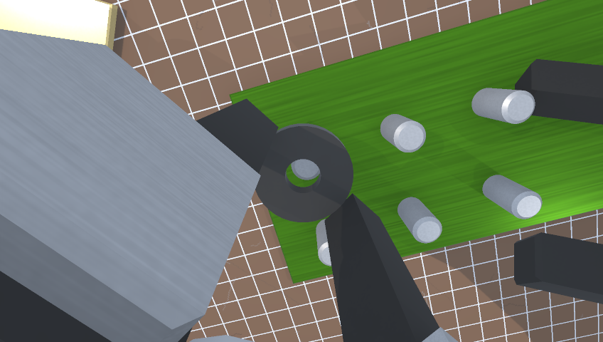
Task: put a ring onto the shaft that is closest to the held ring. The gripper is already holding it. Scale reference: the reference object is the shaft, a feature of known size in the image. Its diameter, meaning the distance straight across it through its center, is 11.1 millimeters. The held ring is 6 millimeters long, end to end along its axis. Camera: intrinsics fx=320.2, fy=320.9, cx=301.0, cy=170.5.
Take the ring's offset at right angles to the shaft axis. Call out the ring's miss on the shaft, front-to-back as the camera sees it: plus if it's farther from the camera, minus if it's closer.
+1.7 mm

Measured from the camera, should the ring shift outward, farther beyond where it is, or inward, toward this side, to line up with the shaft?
Inward

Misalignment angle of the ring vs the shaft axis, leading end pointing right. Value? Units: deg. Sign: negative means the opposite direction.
0

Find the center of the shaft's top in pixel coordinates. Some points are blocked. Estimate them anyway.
[306, 166]

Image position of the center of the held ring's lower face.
[302, 171]

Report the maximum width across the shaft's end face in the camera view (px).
24

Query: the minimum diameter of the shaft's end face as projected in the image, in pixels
23

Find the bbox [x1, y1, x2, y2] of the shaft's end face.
[294, 154, 319, 177]

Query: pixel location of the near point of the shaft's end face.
[306, 154]

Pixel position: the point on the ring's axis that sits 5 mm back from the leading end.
[303, 175]

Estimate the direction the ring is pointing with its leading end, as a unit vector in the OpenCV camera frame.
[0.00, -0.29, 0.96]

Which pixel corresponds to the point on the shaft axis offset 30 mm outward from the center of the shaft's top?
[308, 197]

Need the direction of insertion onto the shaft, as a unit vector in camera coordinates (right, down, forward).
[0.00, -0.29, 0.96]

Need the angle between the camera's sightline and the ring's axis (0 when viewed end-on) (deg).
17

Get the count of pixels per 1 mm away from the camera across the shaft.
2.8

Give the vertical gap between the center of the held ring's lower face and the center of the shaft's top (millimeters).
0.2

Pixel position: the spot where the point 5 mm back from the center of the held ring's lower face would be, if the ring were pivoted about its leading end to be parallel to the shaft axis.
[303, 175]

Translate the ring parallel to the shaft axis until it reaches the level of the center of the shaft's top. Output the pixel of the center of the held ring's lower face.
[302, 171]

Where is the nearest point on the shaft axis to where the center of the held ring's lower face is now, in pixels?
[306, 166]
